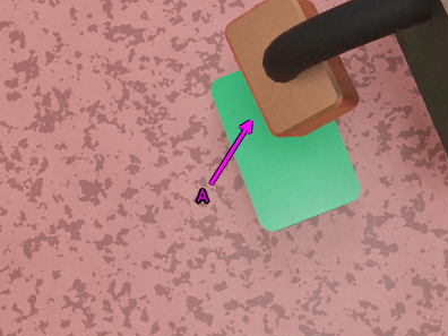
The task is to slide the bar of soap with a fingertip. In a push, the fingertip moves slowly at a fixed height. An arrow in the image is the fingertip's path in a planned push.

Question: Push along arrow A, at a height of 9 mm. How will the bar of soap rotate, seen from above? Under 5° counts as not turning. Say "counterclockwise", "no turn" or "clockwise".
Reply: clockwise
